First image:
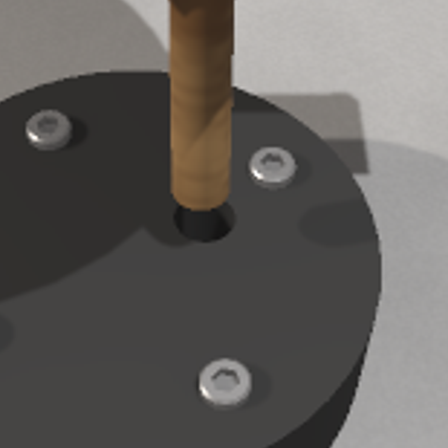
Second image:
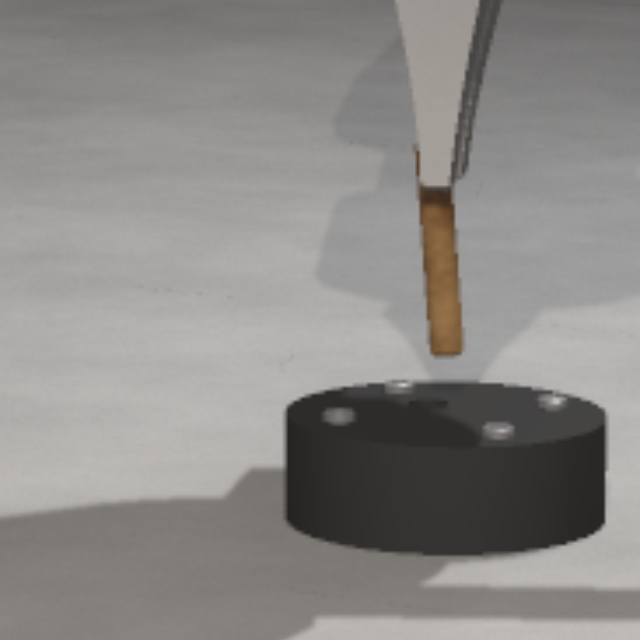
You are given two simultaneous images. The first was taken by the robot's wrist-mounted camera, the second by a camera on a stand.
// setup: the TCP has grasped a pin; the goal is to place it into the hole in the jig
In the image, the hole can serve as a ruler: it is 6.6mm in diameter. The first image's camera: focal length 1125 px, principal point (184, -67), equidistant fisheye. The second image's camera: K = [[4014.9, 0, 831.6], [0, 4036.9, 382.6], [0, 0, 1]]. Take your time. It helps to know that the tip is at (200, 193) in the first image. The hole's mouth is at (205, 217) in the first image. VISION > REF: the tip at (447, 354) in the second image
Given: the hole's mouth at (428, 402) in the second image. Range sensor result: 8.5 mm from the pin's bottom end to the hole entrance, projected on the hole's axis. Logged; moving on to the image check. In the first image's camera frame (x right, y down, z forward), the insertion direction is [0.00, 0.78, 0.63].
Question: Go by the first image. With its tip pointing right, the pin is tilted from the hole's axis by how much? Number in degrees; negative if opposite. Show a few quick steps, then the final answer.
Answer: Tip at (200, 193)
20 mm back along its center line: (201, 44)
If it were straight, that would be at (203, 57)
The difference has a component of 1.9 px left
At about 11.1 px/mm, that's 1.9 / 11.1 = 0.2 mm
Its upper end leans asin(0.2 / 20) = 1° that way, so its tip points right
=> 1
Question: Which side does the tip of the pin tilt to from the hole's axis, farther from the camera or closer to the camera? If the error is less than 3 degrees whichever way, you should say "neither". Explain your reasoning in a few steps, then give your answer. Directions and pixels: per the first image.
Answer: Tip at (200, 193)
20 mm back along its center line: (201, 44)
If it were straight, that would be at (203, 57)
The difference has a component of 13.8 px farther from the camera
At about 7.85 px/mm, that's 13.8 / 7.85 = 1.8 mm
Its upper end leans asin(1.8 / 20) = 5° that way, so its tip points closer to the camera
=> Closer
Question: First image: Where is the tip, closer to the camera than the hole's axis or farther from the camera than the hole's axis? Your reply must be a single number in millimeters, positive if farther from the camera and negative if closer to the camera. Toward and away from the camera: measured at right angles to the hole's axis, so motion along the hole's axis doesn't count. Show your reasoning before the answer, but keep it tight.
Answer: The first image: tip at (200, 193), hole at (205, 217)
The second image: tip at (447, 354), hole at (428, 402)
Let g be the gap along the axis, d the offset away from the first image's camera, and s the offset to the right in the first image
s ≈ -0.5 mm
In the first image it looks 2.4 mm out along the axis: 0.59 g + 0.8 d = 2.4
In the second image it looks 8.1 mm out along the axis: 0.98 g + 0.04 d + 0.2 s = 8.1
Solving: g = 8.5 mm, d = -3.3 mm
=> -3.3
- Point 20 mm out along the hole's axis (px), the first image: (208, 94)
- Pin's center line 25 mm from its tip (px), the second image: (436, 209)
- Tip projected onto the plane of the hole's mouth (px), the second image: (446, 403)
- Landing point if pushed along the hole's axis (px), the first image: (199, 241)
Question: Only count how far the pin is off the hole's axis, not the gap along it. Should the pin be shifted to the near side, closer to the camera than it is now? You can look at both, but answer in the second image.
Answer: No
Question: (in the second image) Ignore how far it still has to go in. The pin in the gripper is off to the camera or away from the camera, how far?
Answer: To the camera, 1.1 mm.
